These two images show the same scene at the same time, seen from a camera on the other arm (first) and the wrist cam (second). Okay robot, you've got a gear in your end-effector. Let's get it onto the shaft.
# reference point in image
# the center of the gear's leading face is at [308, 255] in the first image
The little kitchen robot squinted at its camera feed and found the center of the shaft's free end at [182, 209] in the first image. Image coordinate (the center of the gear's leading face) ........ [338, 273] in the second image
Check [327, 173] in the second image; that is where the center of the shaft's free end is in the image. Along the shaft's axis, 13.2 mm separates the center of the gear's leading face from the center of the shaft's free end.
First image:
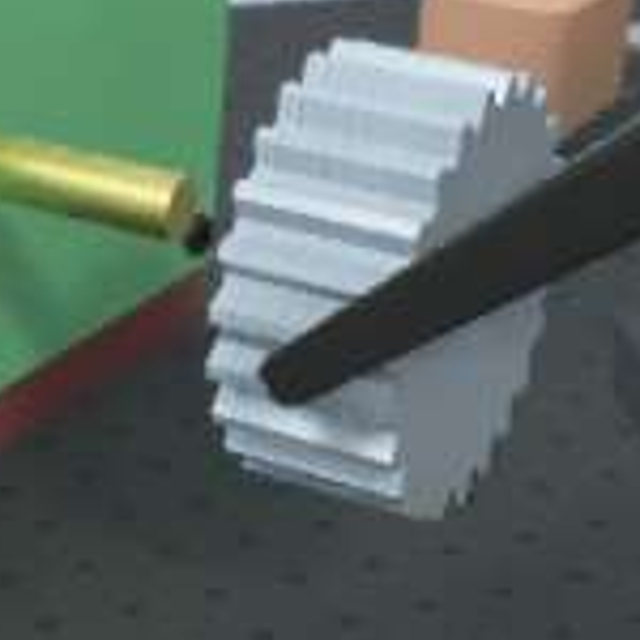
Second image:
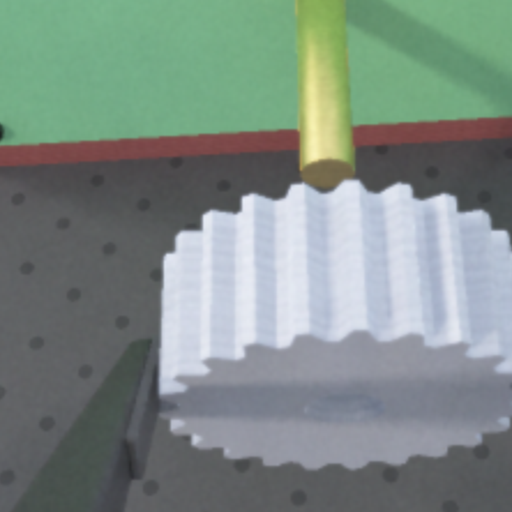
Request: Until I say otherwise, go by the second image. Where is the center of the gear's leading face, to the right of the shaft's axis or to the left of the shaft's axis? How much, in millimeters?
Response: Right, 1 mm
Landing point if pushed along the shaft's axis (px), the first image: [184, 225]
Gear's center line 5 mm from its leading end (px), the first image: [356, 267]
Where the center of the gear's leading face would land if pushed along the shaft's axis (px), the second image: [334, 180]
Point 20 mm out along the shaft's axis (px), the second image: [334, 318]
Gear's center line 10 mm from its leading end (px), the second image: [342, 349]
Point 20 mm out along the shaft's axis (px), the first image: [373, 255]

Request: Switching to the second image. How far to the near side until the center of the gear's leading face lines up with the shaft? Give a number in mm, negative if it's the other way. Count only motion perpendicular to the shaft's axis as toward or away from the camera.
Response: 2

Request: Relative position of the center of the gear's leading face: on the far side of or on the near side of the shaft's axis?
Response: Far side
